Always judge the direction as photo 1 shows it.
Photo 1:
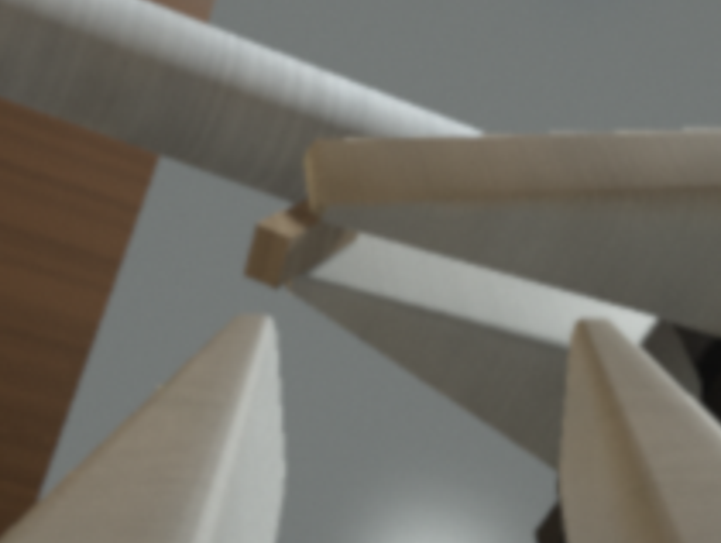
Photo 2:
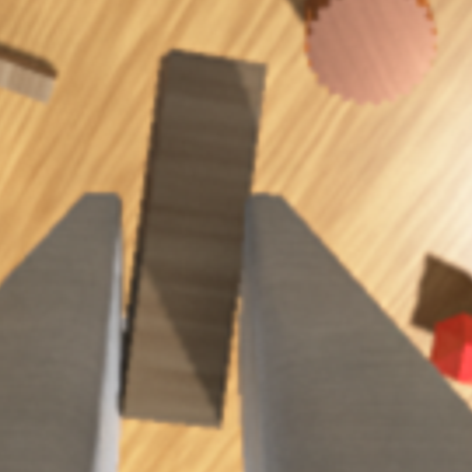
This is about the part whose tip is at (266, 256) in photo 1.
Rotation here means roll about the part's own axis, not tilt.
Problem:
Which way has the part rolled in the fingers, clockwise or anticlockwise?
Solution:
anticlockwise
